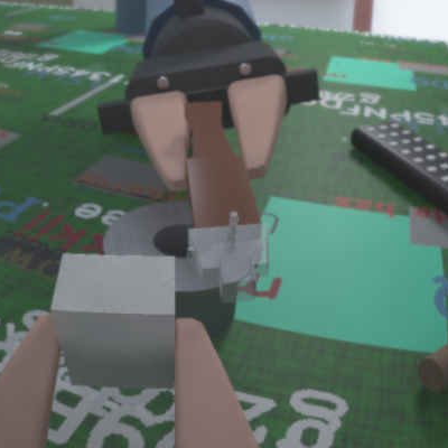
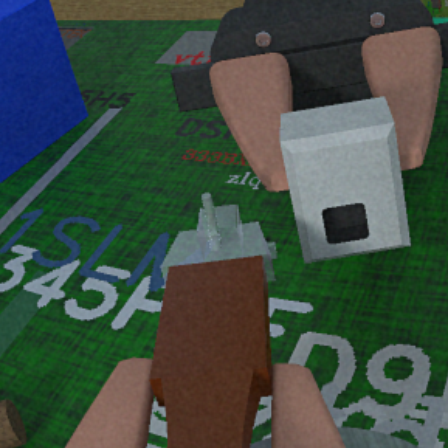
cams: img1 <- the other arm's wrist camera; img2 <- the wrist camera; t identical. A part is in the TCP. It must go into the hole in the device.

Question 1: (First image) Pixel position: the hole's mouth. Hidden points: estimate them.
(130, 307)

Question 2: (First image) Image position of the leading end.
(239, 292)

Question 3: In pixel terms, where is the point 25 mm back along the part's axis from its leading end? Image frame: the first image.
(224, 216)

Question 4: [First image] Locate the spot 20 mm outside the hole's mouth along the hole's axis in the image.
(135, 244)

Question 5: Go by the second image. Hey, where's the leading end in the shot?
(221, 221)

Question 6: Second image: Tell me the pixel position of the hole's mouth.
(345, 223)

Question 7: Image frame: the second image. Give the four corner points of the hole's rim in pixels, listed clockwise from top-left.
(320, 209), (364, 201), (370, 238), (327, 245)

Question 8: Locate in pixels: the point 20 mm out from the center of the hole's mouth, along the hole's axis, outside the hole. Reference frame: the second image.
(354, 282)

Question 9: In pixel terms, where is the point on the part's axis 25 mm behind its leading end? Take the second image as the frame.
(216, 297)

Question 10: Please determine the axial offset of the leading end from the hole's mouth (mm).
0 mm

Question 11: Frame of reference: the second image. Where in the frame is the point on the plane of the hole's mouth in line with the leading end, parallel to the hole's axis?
(222, 221)

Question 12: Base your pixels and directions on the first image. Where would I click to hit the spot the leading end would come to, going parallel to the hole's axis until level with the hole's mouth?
(239, 293)

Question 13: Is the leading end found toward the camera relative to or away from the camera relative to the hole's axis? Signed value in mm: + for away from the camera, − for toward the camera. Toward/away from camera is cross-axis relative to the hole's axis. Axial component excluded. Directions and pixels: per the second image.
0

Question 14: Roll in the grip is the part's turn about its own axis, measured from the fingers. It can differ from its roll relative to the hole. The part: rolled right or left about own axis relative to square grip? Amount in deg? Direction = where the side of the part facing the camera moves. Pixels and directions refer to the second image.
Left, 9 deg

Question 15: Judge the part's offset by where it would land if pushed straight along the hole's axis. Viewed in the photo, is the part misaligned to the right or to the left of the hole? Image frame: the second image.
Left

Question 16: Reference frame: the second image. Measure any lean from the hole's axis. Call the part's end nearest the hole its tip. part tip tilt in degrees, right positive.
-3

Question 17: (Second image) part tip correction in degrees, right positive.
3
